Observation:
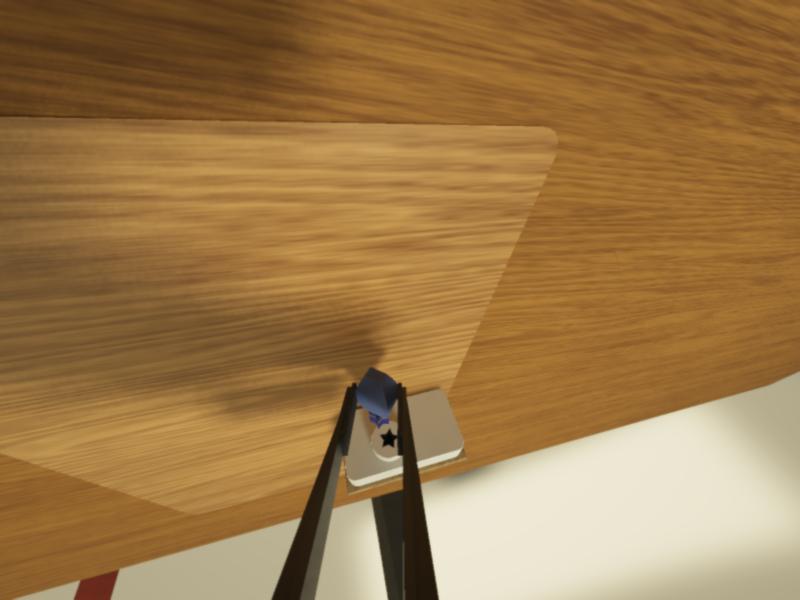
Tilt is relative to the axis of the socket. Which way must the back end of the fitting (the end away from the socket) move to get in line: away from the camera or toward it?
Toward it

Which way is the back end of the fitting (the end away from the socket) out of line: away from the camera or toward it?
Away from the camera

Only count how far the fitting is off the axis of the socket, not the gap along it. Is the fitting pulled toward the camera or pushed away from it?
pushed

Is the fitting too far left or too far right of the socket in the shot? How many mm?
Left, 4 mm

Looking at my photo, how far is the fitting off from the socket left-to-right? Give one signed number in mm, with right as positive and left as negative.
-4 mm

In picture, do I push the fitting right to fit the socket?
Yes
